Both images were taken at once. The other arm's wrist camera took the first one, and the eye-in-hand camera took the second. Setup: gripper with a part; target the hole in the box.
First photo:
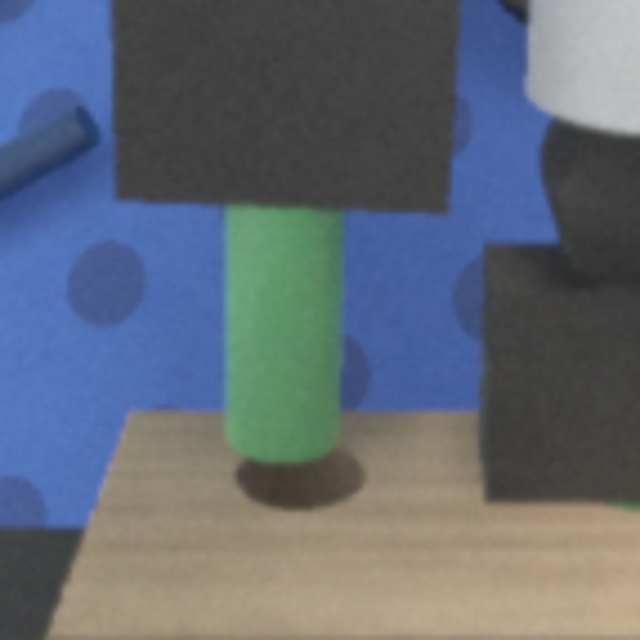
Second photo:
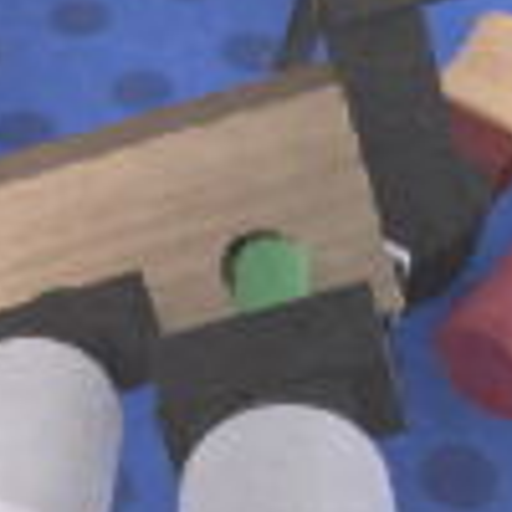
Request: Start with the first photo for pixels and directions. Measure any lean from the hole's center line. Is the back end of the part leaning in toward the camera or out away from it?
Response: away
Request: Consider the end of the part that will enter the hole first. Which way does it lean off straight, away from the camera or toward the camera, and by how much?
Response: Toward the camera, 6.4°
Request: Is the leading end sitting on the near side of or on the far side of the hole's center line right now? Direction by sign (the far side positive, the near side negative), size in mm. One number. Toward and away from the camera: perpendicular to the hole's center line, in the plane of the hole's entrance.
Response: -0.4
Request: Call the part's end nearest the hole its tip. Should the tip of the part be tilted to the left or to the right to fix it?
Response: The tip should be tilted to the right.
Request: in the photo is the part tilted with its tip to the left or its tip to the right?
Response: left
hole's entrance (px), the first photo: (301, 472)
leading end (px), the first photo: (282, 439)
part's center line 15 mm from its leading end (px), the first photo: (286, 224)
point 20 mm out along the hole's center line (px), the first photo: (293, 200)
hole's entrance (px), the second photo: (261, 268)
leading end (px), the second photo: (271, 269)
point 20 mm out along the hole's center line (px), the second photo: (266, 330)
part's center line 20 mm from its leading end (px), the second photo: (276, 356)
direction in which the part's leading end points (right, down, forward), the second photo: [0.02, -0.39, 0.92]
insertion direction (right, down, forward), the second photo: [0.01, -0.28, 0.96]
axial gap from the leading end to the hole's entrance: 3.0 mm
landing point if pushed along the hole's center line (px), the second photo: (270, 260)
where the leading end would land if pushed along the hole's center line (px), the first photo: (284, 477)
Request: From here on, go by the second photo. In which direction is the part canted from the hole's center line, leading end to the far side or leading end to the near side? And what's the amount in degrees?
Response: 6.9° to the near side
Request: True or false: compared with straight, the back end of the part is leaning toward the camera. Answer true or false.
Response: false
